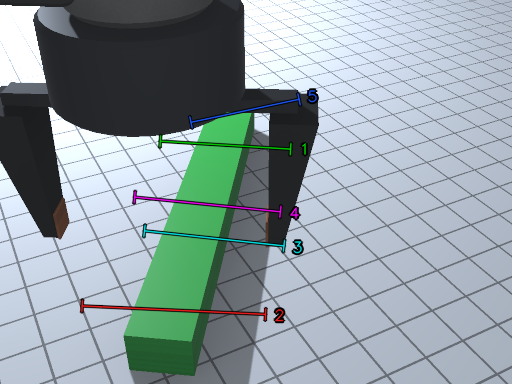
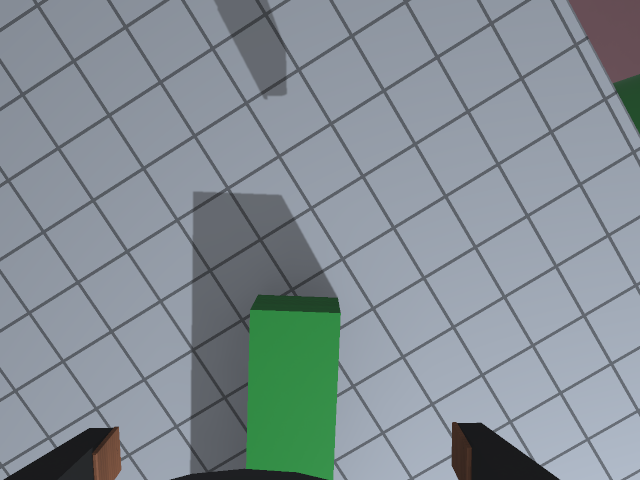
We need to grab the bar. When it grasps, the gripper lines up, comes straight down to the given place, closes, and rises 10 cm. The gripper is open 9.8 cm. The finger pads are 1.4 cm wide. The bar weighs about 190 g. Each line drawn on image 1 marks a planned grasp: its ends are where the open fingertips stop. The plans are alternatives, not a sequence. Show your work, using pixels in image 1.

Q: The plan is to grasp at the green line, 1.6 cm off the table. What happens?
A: Open fingertips: (160, 141) and (290, 149)
Way in: clear.
The fingers overlap it by 0.9 cm from their tips.
Width at the pads: 3.2 cm
Once gripped, the pads press on it head-on.
Weight: about 190 g
Center of mass: (206, 204), 7.1 cm horizontally from the middle of where it's gripped
The pads can hold that.
Answer: It's held firmly, and lifts cleanly.

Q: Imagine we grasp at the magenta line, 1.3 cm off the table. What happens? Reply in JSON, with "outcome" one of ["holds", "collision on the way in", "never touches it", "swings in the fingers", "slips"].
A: Open fingertips: (134, 197) and (280, 211)
Way in: clear.
The fingers overlap it by 1.3 cm from their tips.
Width at the pads: 3.3 cm
Once gripped, the pads press on it head-on.
Weight: about 190 g
Center of mass: (206, 204), 0.0 cm horizontally from the middle of where it's gripped
The pads can hold that.
Answer: {"outcome": "holds"}
